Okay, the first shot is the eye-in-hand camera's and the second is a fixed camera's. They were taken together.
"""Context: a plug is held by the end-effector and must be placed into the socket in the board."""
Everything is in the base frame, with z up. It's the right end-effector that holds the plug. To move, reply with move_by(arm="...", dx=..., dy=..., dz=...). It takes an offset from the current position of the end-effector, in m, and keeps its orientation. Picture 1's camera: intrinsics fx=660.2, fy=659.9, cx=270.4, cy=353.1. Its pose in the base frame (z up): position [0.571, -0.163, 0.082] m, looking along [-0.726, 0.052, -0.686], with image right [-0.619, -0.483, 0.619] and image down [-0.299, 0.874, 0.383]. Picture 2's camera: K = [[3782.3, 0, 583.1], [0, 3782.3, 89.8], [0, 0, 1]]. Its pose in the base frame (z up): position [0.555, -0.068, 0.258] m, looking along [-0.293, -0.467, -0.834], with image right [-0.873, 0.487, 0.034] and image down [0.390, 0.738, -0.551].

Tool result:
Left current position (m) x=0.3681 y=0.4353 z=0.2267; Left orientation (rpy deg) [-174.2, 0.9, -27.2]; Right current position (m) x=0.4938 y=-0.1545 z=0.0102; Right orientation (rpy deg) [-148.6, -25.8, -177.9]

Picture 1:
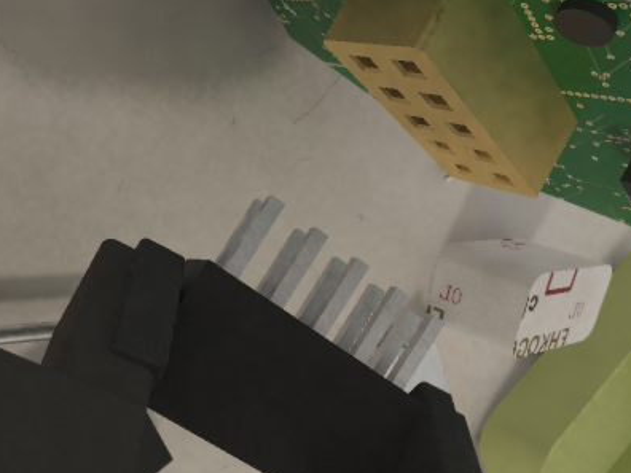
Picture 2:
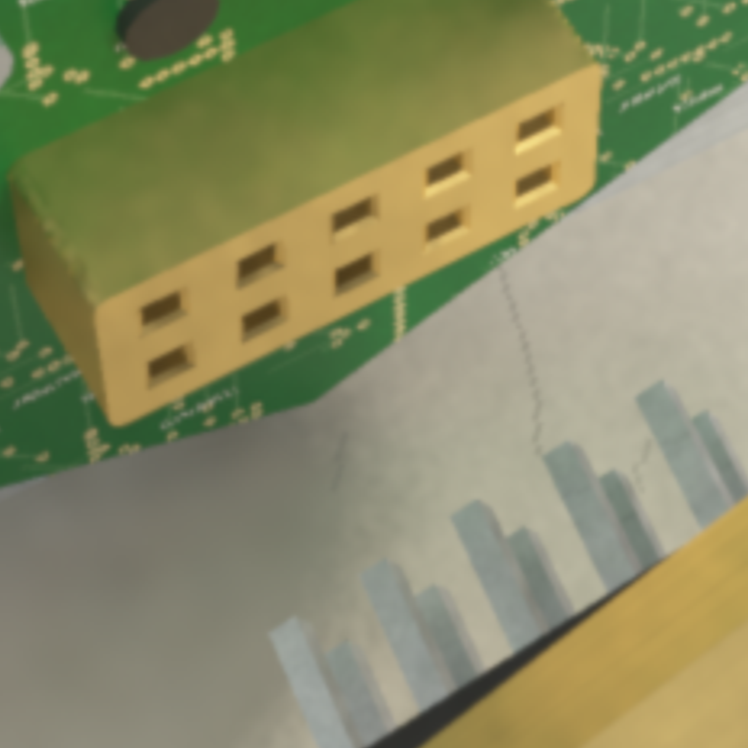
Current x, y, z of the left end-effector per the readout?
x=0.3681 y=0.4353 z=0.2267

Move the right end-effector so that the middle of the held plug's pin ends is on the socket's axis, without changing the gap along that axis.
move_by(arm="right", dx=-0.0026, dy=-0.0001, dz=0.0010)
